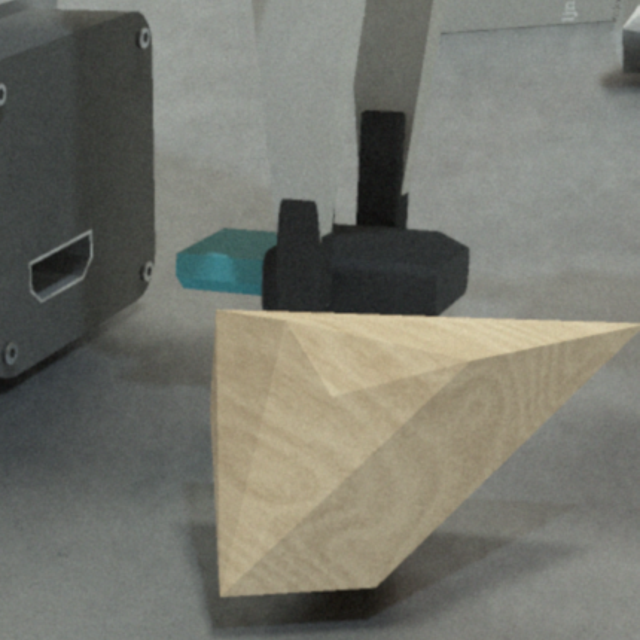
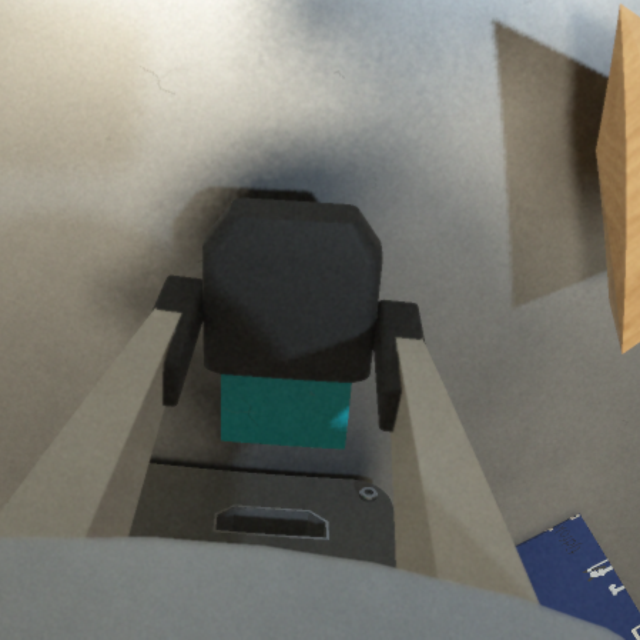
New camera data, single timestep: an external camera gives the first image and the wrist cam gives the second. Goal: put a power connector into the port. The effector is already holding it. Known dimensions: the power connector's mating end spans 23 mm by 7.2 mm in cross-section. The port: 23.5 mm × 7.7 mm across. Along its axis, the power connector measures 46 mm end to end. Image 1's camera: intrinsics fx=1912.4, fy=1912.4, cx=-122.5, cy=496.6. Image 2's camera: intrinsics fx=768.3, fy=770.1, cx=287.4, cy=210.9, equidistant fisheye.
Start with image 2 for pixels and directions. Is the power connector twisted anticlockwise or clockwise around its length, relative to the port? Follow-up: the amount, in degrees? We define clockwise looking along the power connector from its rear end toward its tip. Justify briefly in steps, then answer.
Across its tip, its midline runs from (223, 429) to (344, 438)
Matched to the port, that would run from (223, 432) to (344, 435)
So it's rolled about 4° clockwise
Answer: 4° clockwise

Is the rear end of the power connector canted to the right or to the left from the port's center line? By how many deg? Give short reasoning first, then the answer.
Tip at (284, 434)
30 mm back along its center line: (290, 295)
If it were straight, that would be at (300, 296)
The difference has a component of 9.9 px to the left
At about 5.92 px/mm, that's 9.9 / 5.92 = 1.7 mm
Its rear end leans asin(1.7 / 30) = 3° that way, so its tip points to the right
Answer: 3° left

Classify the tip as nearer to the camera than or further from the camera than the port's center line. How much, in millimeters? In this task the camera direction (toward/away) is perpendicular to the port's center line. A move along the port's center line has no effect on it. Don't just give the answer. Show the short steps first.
Image 2: tip at (284, 434), port at (271, 521)
Image 1: tip at (199, 259), port at (61, 268)
Let g be the gap along the axis, d the offset away from image 2's camera, and s the offset to the right in image 2
s ≈ 0.3 mm
In image 2 it looks 16.8 mm out along the axis: 0.7 g + 0.71 d = 16.8
In image 1 it looks -4.2 mm across the axis (down is positive): 0.97 d + 0.24 s = -4.2
Solving: g = 28.5 mm, d = -4.4 mm
Answer: 4.4 mm nearer

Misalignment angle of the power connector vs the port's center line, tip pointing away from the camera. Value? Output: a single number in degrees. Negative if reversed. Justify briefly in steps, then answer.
If it were straight, the power connector would be seen about 51° from end-on
It's seen about 51° from end-on
Its rear end leans 51 - 51 = 0°
Answer: 0
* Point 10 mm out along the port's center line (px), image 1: (108, 273)
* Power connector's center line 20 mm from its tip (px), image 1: (306, 268)
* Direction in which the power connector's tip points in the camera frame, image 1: [-0.86, -0.14, 0.49]
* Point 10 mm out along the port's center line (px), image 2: (275, 488)
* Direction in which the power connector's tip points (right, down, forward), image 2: [-0.04, 0.92, 0.38]
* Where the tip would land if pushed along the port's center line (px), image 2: (271, 536)
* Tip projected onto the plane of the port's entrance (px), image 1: (60, 245)

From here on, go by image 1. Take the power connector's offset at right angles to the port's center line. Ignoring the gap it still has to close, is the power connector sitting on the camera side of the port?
Yes

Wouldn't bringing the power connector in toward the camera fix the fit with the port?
No
